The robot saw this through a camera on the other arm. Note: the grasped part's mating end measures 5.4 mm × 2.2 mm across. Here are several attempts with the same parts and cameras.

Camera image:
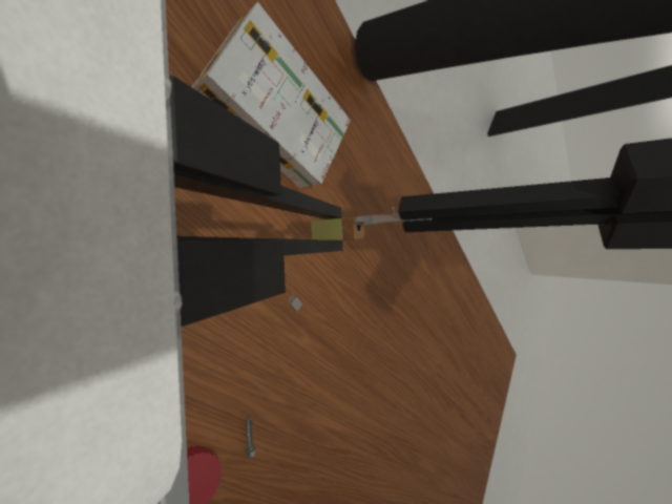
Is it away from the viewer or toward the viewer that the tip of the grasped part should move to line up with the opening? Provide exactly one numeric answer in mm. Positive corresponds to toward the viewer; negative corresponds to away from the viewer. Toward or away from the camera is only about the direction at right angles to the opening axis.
-5.3
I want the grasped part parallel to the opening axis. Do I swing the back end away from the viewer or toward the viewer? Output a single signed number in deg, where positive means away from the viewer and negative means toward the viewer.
0
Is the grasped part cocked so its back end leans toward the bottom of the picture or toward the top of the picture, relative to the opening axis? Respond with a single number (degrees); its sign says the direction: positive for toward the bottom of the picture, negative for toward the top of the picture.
-1
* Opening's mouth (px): (358, 228)
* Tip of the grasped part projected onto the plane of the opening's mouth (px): (354, 221)

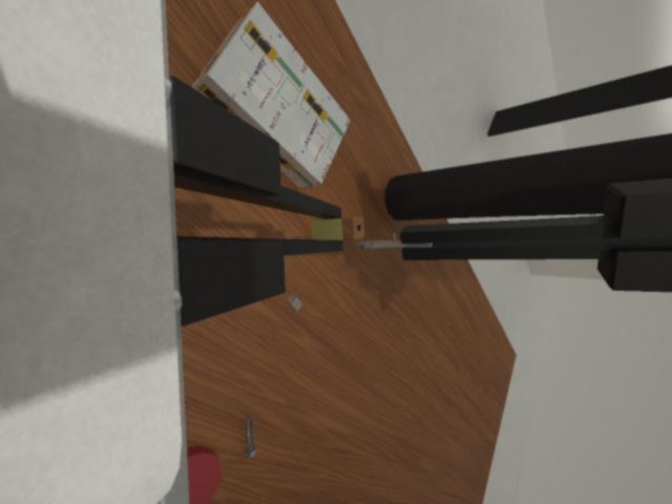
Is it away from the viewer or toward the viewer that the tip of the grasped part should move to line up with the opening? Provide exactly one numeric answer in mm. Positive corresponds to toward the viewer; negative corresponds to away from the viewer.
-3.5
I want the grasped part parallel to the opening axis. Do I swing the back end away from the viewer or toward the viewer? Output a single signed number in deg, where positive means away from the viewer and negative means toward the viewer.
2
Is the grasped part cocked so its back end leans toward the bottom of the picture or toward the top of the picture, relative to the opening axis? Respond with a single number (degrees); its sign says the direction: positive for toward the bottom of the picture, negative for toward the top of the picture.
0
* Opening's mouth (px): (358, 228)
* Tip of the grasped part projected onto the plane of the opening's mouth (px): (357, 245)
